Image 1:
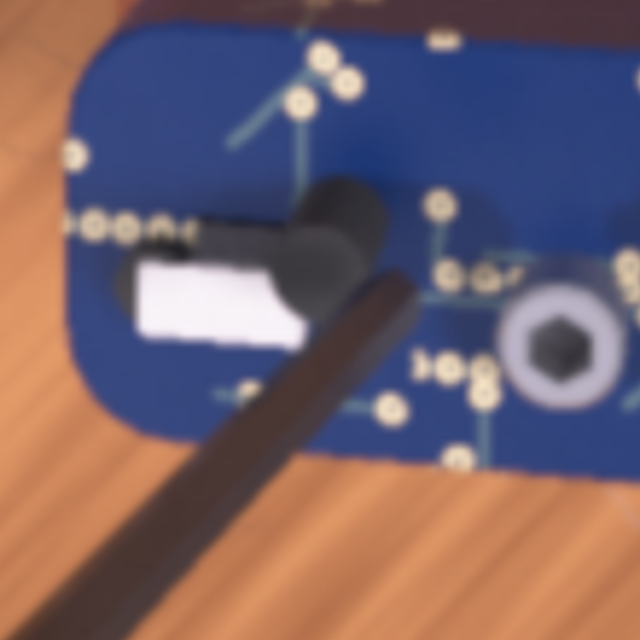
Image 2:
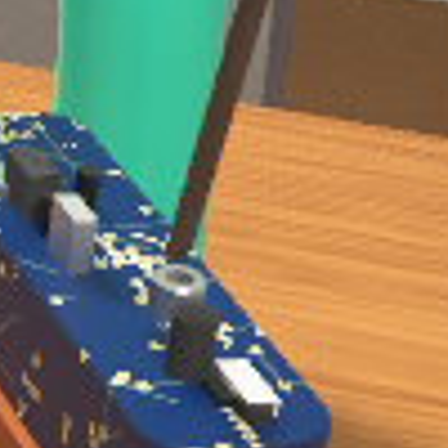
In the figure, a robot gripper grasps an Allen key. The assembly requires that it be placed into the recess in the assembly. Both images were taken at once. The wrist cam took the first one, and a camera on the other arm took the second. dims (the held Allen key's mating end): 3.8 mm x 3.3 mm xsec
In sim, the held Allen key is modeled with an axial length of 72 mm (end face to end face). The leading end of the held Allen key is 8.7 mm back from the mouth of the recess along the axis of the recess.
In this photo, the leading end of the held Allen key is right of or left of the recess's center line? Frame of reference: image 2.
left
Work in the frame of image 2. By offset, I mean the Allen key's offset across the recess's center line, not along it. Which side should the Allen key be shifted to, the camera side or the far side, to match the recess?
The far side, 10.7 mm.
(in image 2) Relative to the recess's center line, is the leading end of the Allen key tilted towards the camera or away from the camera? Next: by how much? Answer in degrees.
away, 11°
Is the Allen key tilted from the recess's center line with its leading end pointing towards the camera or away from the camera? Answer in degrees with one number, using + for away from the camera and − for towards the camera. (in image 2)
11
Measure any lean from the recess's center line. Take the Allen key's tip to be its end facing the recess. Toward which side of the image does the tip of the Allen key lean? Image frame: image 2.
Left
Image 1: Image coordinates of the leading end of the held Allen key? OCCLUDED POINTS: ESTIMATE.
[395, 297]
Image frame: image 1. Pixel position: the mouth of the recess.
[559, 349]
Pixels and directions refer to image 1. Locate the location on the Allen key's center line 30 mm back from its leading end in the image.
[174, 528]
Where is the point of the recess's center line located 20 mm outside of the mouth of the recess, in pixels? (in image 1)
[527, 509]
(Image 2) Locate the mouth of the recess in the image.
[179, 277]
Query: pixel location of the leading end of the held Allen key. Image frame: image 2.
[176, 254]
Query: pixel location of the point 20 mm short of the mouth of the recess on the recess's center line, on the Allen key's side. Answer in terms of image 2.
[204, 143]
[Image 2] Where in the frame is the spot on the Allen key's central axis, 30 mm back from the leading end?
[233, 65]
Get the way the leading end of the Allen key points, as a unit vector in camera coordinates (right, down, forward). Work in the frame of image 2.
[-0.30, 0.69, 0.66]
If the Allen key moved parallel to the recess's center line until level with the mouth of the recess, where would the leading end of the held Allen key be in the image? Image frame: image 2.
[165, 313]
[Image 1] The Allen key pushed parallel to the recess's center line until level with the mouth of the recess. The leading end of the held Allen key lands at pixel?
[416, 239]
